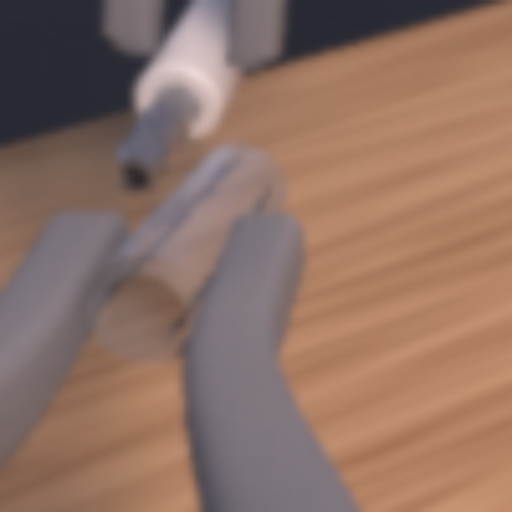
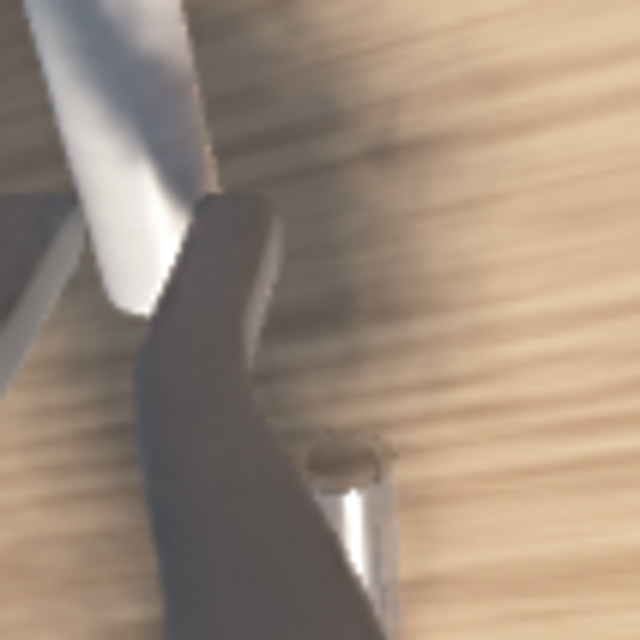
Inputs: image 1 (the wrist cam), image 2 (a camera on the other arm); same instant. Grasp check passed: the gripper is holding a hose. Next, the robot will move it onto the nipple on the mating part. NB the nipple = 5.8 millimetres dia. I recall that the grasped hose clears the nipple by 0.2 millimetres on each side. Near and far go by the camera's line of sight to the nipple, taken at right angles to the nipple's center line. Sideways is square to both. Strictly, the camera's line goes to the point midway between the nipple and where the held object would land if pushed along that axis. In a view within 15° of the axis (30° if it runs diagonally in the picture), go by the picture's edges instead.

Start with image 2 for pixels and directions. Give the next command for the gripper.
Swing the hose's rear end 5° to the right and 9° further from the camera, pivoting on its leading end. Move the hose 10.9 mm to the left and 4.0 mm further from the camera. Then guide it straight on.
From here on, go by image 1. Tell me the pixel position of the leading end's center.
[242, 187]
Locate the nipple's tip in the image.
[134, 178]
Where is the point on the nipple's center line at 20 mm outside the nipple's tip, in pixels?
[80, 269]
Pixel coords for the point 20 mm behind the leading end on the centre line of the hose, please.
[197, 245]
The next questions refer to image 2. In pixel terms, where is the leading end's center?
[341, 458]
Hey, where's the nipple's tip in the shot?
[212, 447]
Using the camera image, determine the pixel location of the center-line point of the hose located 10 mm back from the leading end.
[346, 541]
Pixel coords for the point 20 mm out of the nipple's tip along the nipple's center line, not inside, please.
[245, 582]
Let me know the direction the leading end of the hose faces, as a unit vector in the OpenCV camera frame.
[0.05, -0.87, -0.50]
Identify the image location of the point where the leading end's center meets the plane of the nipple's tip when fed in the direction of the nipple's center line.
[340, 451]
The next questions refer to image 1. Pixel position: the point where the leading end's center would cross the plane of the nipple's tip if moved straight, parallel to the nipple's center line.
[244, 183]
